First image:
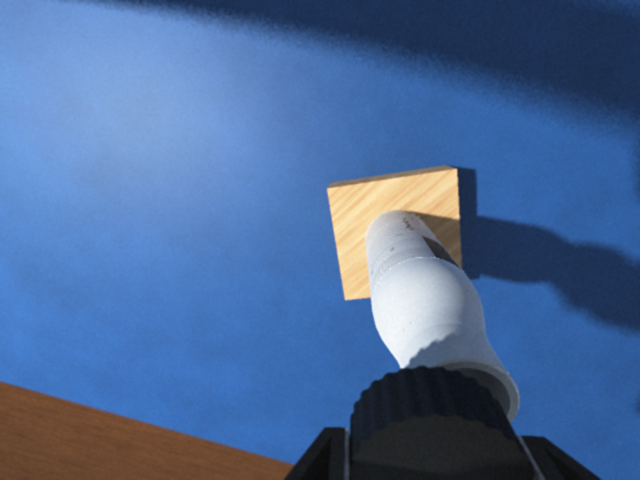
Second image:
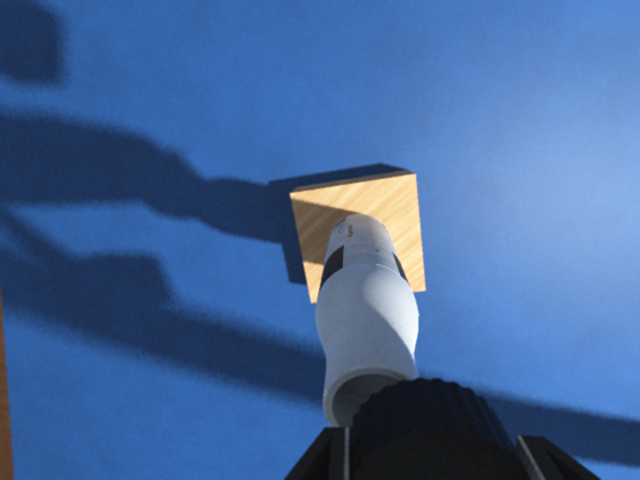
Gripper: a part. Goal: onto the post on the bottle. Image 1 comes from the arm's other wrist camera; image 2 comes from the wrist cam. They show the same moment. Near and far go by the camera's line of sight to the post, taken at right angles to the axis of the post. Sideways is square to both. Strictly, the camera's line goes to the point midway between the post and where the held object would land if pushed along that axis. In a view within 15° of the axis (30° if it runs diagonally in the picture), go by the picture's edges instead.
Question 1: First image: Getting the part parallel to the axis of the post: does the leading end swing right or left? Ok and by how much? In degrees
left, 1°
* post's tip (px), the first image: (463, 404)
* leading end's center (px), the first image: (425, 428)
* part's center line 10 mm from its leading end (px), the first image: (435, 472)
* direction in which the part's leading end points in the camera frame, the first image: [0.12, -0.29, 0.95]
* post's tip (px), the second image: (374, 408)
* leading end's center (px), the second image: (423, 439)
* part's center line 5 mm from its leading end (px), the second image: (428, 459)
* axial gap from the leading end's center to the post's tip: 8 mm
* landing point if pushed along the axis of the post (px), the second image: (416, 411)
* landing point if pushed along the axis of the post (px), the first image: (419, 401)
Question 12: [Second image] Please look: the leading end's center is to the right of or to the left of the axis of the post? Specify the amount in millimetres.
right, 11 mm
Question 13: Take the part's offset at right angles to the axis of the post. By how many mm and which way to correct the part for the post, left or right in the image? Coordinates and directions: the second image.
11 mm left
